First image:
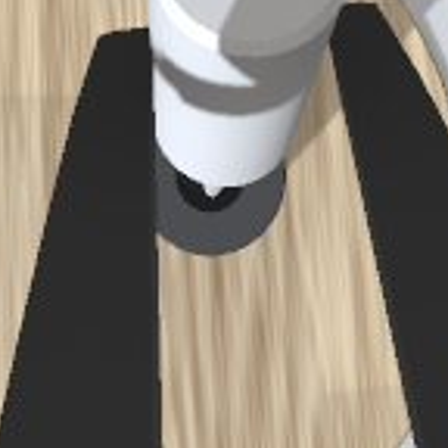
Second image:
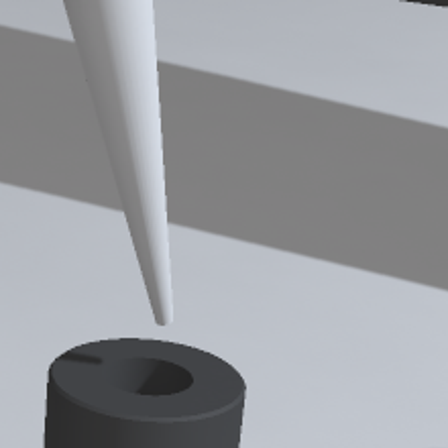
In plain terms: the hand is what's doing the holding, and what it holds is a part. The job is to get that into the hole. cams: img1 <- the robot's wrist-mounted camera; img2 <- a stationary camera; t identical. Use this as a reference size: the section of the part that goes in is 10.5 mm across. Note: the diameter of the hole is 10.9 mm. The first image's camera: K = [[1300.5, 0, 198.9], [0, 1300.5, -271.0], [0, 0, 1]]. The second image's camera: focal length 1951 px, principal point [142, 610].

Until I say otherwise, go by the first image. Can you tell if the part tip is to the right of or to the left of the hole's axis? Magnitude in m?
Right, 0.0002 m

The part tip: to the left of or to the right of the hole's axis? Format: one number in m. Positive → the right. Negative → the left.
0.0002

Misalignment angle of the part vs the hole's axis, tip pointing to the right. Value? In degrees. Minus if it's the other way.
-1

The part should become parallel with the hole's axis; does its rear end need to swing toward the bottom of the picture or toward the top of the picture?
Down

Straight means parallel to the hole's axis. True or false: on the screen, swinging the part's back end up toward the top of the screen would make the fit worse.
True

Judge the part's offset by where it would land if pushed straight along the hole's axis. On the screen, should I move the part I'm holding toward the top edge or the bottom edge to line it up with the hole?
top

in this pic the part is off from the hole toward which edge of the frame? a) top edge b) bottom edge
b
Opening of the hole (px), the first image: [210, 175]
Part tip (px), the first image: [212, 189]
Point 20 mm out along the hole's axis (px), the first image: [212, 182]
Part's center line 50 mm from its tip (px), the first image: [226, 100]
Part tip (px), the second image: [164, 321]
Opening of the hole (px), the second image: [147, 376]
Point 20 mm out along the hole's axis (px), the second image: [161, 213]
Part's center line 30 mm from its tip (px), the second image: [121, 74]
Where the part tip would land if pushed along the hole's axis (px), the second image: [159, 374]
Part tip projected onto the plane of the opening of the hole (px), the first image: [211, 186]

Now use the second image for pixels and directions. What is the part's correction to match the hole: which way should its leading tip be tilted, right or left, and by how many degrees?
Left, 14 degrees

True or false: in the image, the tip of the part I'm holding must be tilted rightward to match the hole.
False

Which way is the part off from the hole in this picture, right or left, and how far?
Right, 1.4 mm

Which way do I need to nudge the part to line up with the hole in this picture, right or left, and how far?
Left, 1.4 mm
